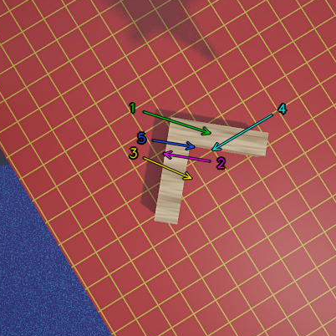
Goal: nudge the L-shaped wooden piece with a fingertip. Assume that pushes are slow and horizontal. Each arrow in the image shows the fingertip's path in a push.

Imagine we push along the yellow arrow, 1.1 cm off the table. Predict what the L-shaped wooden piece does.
It slides, and turns counterclockwise by about 25° (seen from above).
